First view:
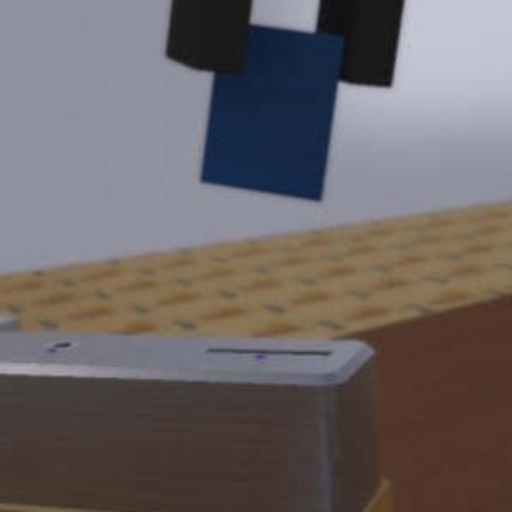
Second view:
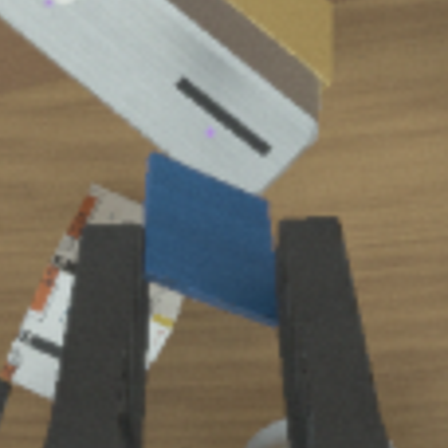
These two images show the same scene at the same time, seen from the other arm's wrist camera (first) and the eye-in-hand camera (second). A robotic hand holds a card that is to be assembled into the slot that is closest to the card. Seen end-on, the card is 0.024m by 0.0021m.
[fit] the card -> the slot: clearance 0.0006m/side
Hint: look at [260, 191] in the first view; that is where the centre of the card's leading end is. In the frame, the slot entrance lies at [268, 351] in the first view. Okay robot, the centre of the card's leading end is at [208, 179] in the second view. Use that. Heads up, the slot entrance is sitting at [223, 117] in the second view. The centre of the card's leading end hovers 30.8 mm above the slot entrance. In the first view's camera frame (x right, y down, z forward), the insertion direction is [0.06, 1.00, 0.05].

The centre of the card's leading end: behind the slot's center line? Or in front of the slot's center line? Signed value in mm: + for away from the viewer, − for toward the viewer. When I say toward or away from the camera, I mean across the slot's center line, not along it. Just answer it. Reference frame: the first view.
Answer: 2.1

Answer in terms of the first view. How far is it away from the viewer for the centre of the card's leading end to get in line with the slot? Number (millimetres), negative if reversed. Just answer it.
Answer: -2.1
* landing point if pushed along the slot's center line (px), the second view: [228, 110]
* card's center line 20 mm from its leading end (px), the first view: [274, 90]

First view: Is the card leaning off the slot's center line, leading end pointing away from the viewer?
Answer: yes

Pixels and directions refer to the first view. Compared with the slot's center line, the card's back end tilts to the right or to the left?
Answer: right

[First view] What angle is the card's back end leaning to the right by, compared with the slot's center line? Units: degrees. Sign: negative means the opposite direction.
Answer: 11.0
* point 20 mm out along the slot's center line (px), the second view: [210, 160]

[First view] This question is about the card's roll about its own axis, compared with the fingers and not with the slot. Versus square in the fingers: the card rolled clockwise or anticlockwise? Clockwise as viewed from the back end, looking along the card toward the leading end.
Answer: clockwise
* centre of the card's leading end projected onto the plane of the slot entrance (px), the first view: [270, 348]
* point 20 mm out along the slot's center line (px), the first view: [261, 249]

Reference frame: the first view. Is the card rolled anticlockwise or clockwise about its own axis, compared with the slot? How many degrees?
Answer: 9.5 degrees anticlockwise

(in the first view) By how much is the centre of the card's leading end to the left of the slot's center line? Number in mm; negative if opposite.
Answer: -0.4

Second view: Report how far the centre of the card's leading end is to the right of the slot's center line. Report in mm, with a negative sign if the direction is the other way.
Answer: 0.6

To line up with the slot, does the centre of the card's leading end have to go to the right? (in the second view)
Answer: no
